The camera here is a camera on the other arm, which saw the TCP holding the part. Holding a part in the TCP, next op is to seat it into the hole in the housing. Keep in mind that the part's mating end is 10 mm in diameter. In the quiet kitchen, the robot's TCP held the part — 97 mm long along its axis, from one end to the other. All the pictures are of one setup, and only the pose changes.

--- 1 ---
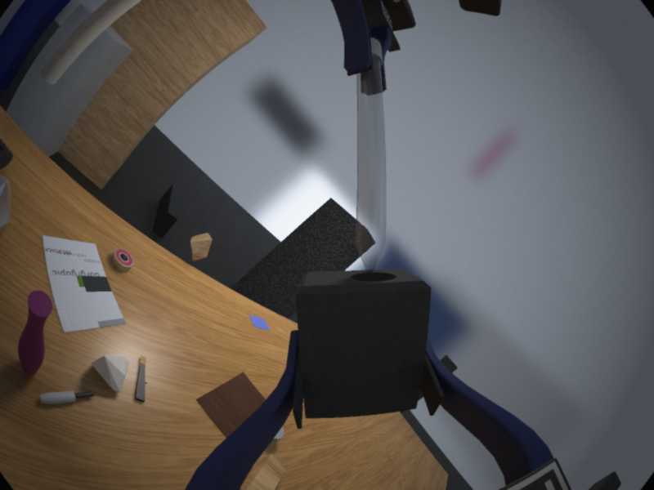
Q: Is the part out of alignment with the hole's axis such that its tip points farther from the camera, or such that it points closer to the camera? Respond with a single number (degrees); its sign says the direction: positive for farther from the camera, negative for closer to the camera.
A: -6
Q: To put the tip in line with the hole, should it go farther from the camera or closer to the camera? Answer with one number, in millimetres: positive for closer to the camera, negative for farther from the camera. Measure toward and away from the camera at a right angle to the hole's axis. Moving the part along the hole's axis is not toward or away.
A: 7.8

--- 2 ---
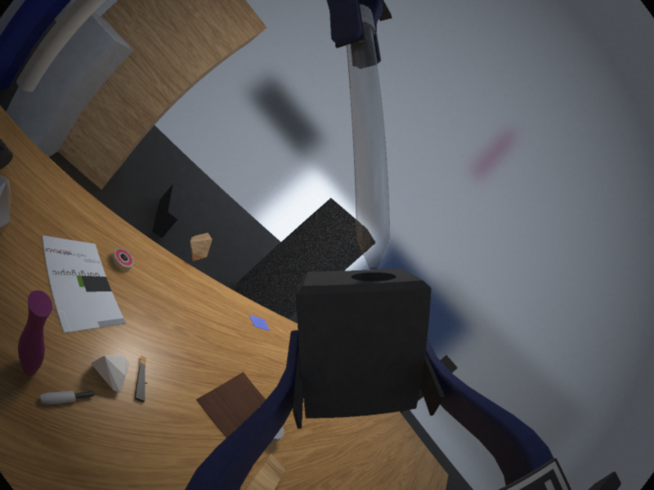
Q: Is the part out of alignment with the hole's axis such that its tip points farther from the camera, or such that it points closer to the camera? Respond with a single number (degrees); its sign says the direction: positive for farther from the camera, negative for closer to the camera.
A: 0
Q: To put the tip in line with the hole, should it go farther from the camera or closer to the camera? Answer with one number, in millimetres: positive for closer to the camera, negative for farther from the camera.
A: 0.0

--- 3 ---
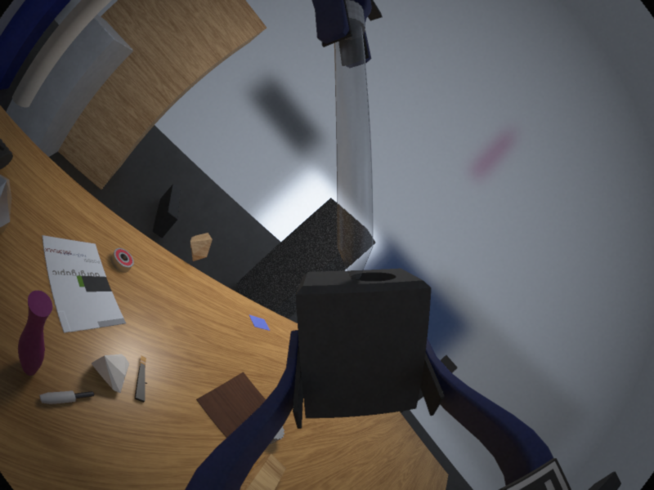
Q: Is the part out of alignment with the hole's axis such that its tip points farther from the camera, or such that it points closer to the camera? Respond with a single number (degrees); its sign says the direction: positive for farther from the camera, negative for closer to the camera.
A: 0
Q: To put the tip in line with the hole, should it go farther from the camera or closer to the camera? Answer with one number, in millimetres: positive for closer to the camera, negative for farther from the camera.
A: -4.7

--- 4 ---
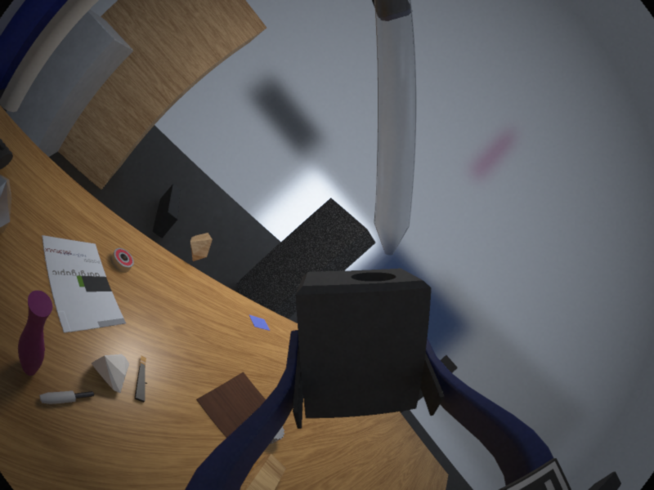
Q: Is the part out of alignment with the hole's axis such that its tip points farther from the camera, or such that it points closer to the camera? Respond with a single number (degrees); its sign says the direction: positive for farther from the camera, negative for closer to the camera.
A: 18
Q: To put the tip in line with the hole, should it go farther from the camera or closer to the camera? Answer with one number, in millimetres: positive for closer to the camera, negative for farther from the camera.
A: -1.3
